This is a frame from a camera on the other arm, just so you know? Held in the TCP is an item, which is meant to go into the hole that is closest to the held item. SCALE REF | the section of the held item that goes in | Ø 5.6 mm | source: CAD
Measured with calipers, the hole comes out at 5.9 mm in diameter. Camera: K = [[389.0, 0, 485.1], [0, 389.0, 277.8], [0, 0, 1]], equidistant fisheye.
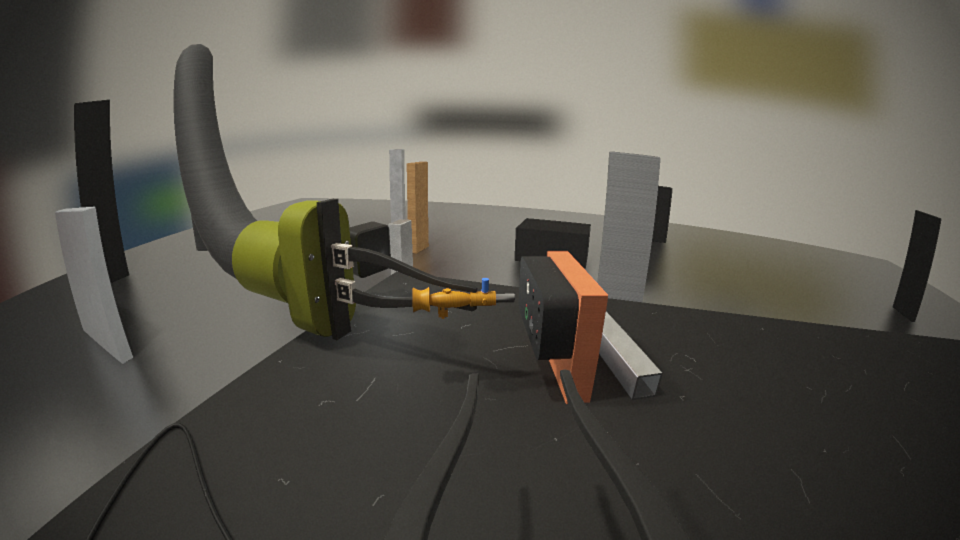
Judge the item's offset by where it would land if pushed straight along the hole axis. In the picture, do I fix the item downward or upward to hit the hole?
Fix it downward in the picture.
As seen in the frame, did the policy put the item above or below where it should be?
Above
